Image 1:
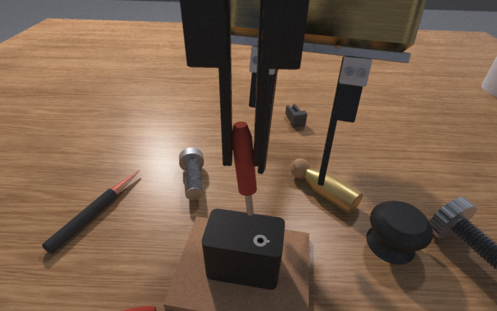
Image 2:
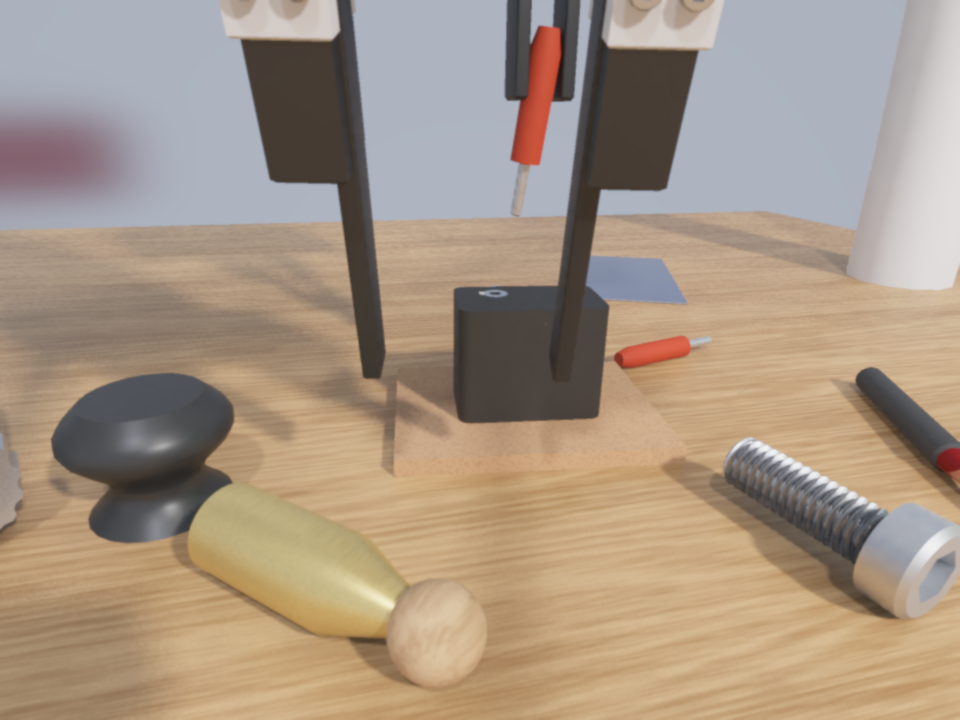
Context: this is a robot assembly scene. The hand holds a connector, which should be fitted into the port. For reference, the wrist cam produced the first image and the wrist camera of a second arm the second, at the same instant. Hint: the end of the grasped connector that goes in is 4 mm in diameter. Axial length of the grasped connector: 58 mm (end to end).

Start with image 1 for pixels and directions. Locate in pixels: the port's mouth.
[260, 240]
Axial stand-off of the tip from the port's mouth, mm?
27.5 mm
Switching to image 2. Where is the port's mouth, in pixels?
[495, 293]
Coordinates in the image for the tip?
[515, 215]
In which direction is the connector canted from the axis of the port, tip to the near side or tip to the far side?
far side
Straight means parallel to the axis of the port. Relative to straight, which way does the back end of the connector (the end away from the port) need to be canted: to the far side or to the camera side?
Far side
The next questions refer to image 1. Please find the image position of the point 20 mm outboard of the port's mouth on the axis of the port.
[261, 220]
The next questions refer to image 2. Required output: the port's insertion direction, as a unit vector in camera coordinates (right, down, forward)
[-0.01, 0.93, 0.37]
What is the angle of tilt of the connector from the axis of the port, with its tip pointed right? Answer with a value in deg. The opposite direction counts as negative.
-8
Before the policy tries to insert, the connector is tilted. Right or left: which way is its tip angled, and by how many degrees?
Left, 8 degrees
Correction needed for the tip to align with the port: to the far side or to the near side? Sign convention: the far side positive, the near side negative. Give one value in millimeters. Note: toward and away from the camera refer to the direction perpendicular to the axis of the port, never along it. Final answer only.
-3.1
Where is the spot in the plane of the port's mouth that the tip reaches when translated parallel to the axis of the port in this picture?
[512, 291]
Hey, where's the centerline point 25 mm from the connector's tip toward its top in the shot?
[528, 140]
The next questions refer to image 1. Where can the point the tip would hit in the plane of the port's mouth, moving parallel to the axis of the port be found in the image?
[249, 241]
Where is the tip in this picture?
[250, 213]
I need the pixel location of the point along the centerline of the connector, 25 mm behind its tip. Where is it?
[246, 179]
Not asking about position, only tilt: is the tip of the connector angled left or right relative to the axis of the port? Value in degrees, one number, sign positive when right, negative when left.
7
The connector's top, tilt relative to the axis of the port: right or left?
left
